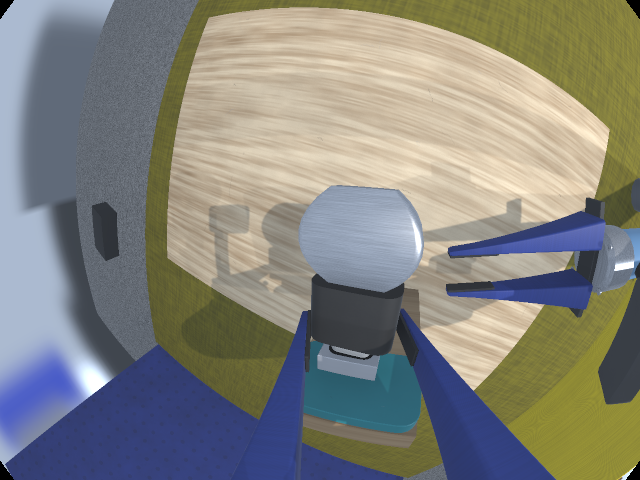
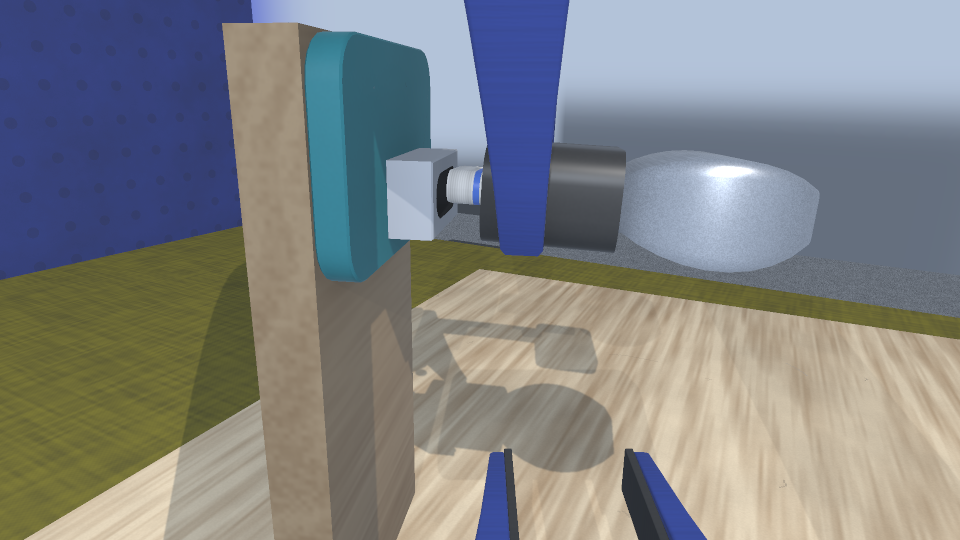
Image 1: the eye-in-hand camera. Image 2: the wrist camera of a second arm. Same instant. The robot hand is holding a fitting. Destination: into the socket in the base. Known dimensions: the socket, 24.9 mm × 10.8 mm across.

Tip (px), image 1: (350, 349)
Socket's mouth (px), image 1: (351, 350)
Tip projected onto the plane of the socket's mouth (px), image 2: (446, 182)
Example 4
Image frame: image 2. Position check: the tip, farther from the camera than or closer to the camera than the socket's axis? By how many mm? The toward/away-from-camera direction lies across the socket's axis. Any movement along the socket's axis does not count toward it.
Closer, 0.5 mm
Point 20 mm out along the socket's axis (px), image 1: (353, 323)
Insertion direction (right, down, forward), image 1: [0.00, 0.95, 0.30]
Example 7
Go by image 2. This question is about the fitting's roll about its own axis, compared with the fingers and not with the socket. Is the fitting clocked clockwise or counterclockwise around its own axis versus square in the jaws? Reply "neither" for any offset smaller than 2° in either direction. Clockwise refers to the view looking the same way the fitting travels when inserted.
Clockwise
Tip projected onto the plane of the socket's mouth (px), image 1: (350, 352)
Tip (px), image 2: (454, 183)
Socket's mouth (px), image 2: (446, 191)
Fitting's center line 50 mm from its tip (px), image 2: (643, 198)
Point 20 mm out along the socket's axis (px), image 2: (519, 194)
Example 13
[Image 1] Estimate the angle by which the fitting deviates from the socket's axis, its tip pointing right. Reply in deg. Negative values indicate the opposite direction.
-1.1
